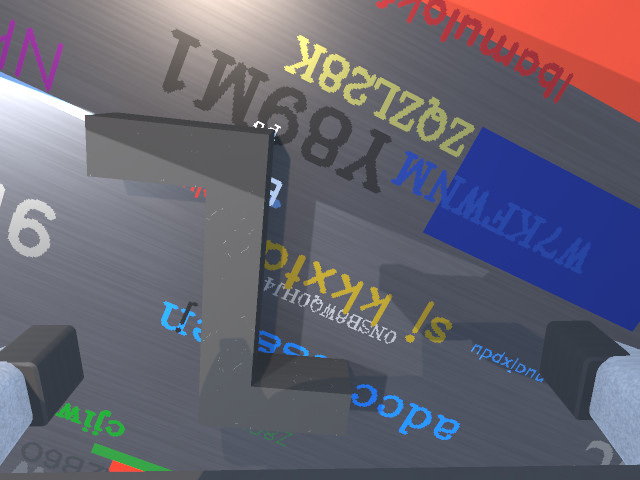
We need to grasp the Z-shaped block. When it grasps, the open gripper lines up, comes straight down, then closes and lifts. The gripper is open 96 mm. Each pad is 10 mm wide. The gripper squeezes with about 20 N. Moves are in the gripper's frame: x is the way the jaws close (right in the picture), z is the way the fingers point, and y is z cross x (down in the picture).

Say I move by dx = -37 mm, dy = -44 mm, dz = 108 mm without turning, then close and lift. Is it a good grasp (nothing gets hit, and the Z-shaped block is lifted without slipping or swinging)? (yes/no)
no
